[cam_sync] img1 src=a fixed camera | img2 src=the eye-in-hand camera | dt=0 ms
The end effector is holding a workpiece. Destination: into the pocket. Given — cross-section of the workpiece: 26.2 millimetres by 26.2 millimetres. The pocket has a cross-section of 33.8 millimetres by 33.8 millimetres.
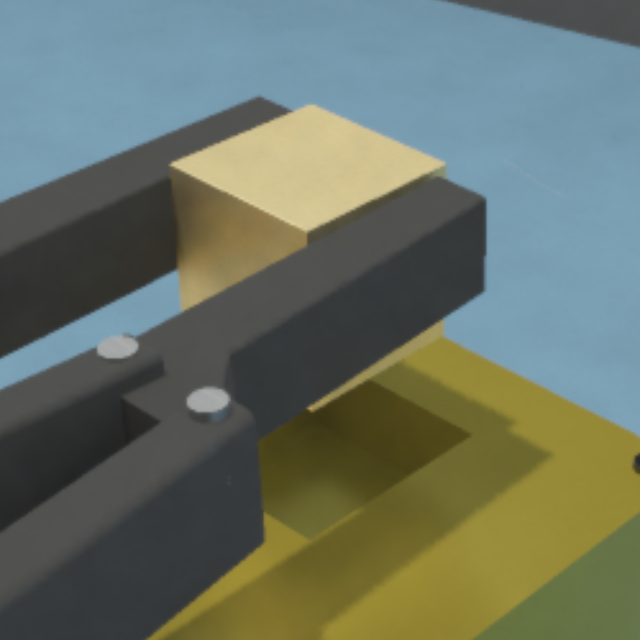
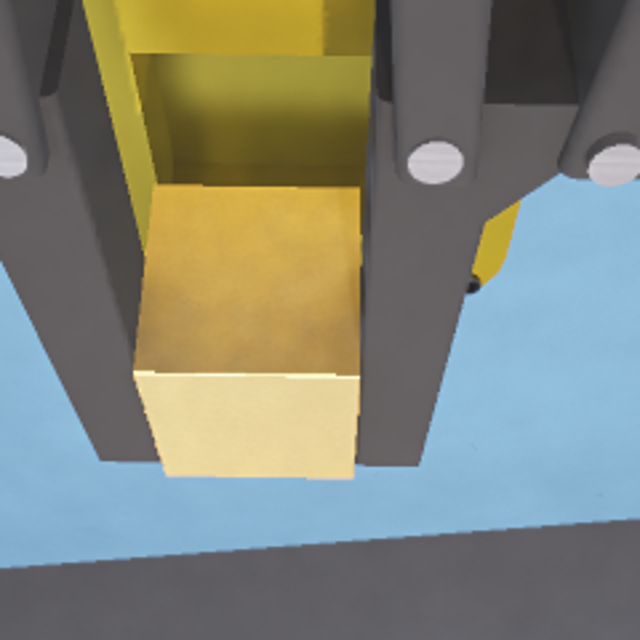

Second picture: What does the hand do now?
It's lined up and straight, so guide it straight in.
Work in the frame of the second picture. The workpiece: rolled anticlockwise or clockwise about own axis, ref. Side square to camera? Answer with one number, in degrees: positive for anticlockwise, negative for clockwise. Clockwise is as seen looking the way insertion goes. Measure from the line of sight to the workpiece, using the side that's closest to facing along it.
5
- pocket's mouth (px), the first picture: (312, 437)
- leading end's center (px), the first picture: (314, 337)
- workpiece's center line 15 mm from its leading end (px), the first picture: (311, 247)
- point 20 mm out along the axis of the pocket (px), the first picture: (308, 324)
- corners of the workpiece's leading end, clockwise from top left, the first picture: (183, 339), (316, 271), (443, 336), (312, 412)
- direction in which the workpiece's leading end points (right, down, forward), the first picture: [-0.05, 0.83, 0.55]
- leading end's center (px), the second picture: (262, 253)
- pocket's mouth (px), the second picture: (267, 153)
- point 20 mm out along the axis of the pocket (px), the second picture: (261, 265)
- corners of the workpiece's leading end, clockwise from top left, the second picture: (153, 184), (360, 187), (354, 312), (180, 309)
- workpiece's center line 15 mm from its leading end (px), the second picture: (258, 345)
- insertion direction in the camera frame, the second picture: [0.01, -0.92, 0.40]
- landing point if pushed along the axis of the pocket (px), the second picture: (267, 159)
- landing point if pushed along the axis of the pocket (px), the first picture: (317, 434)
